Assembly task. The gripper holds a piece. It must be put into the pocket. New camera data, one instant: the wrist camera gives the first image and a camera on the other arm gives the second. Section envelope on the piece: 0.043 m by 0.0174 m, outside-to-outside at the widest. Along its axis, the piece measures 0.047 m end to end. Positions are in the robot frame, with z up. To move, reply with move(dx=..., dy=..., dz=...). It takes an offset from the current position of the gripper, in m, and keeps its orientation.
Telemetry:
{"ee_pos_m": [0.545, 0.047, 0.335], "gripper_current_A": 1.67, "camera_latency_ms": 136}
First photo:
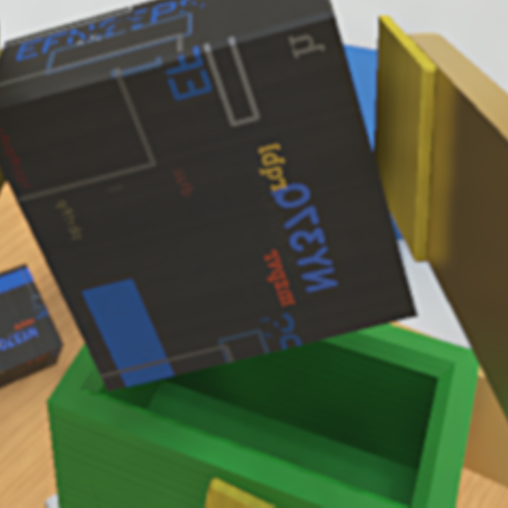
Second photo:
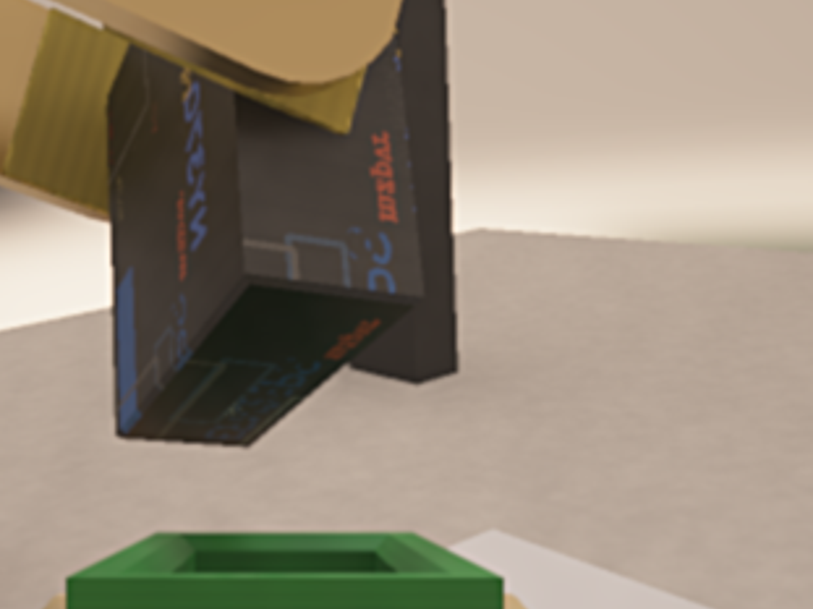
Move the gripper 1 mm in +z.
move(dx=0.000, dy=0.000, dz=0.001)

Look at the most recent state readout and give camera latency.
136 ms
